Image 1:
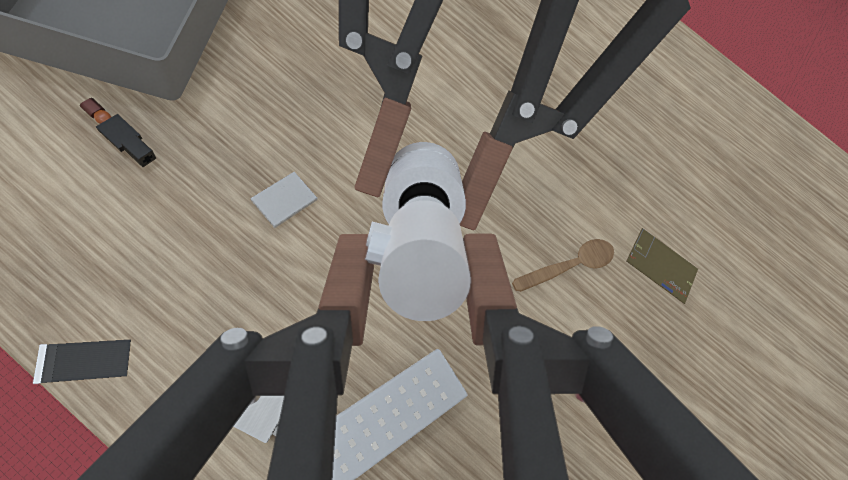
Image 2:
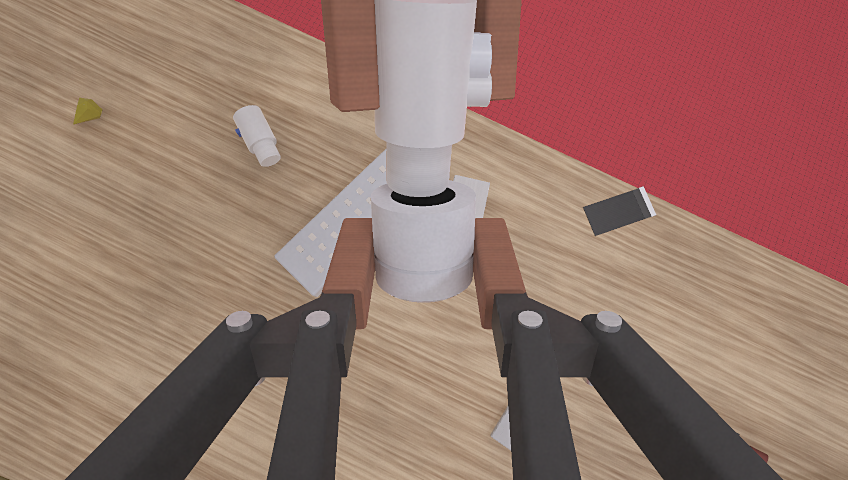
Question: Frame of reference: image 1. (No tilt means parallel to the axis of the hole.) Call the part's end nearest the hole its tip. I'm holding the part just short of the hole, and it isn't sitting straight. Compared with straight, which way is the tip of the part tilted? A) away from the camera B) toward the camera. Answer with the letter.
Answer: A
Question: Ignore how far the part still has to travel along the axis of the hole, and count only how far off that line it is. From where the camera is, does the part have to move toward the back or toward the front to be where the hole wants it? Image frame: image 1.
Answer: front
